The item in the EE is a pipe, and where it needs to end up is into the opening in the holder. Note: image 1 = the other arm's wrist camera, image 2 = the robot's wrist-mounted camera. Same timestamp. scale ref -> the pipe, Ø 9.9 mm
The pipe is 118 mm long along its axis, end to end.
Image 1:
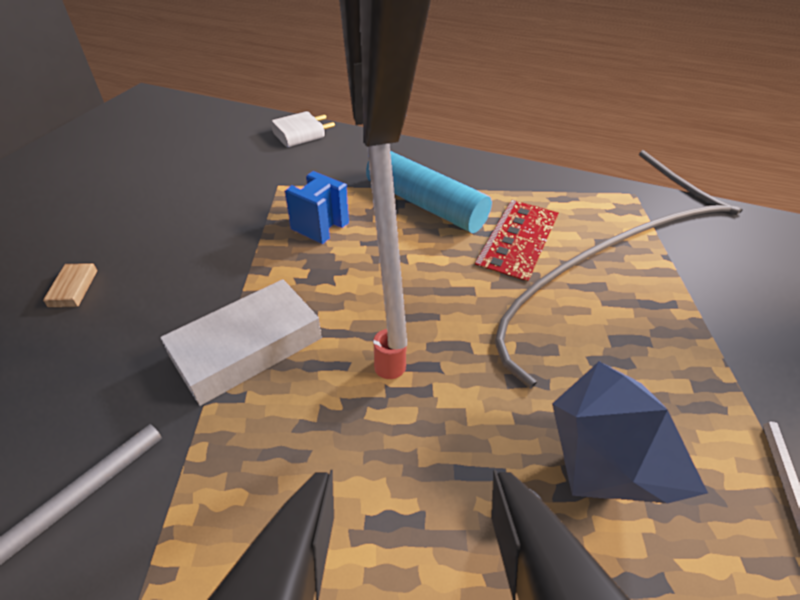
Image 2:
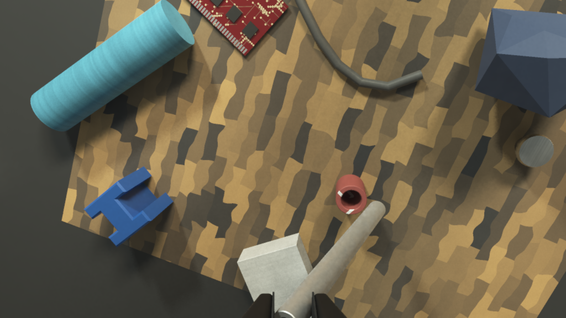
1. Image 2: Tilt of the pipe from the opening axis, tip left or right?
right
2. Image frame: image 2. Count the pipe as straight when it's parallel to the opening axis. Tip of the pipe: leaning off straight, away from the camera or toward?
Away
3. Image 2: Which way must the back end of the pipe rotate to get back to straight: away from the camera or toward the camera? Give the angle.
Away from the camera, 5°
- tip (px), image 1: (397,344)
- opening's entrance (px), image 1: (390,340)
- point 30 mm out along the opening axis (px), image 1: (389,304)
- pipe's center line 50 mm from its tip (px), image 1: (389,257)
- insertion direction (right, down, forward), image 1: [-0.01, 0.70, 0.71]
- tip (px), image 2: (377,209)
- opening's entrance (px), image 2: (351,200)
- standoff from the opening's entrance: 13.2 mm
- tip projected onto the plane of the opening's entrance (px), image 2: (374,201)
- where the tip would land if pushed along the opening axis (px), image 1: (397,359)
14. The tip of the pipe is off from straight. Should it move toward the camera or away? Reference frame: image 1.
away
